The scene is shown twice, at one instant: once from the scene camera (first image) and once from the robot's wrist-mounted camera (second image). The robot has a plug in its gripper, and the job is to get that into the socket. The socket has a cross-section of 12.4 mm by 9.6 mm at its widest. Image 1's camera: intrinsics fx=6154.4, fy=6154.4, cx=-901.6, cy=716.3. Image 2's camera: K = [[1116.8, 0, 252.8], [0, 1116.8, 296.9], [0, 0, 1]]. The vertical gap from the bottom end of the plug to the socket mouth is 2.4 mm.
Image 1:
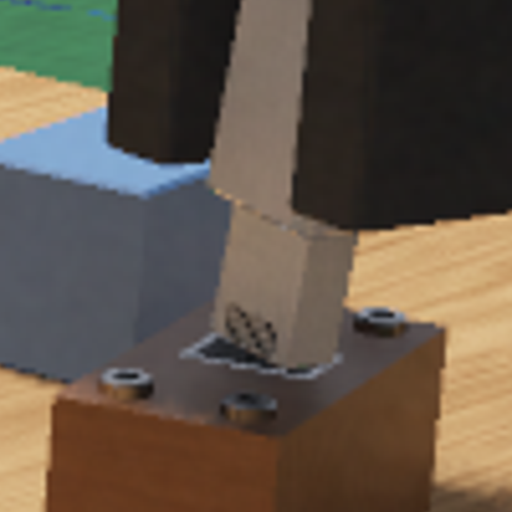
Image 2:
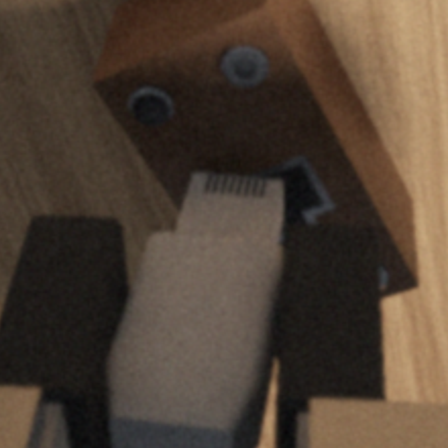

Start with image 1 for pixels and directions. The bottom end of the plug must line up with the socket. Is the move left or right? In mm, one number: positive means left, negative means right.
1.0
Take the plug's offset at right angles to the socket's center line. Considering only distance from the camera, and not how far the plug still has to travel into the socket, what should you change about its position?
Move it farther from the camera
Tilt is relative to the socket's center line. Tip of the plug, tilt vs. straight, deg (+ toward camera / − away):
-2.3°
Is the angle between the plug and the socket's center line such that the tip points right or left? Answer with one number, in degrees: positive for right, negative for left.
-5.4
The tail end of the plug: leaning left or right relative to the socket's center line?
right
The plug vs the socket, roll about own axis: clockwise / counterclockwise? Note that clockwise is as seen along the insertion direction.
clockwise
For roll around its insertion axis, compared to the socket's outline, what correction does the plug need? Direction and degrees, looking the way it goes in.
Counterclockwise 27.5°
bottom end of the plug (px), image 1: (271, 348)
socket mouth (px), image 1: (260, 356)
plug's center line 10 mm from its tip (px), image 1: (289, 255)
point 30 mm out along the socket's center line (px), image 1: (286, 73)
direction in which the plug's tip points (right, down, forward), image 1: [-0.11, 0.91, 0.40]
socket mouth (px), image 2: (270, 200)
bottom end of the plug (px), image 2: (238, 195)
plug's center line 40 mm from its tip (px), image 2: (176, 435)
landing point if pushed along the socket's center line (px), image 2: (240, 184)
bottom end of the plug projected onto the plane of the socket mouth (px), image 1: (269, 370)
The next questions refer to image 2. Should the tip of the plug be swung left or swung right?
It should be swung left.
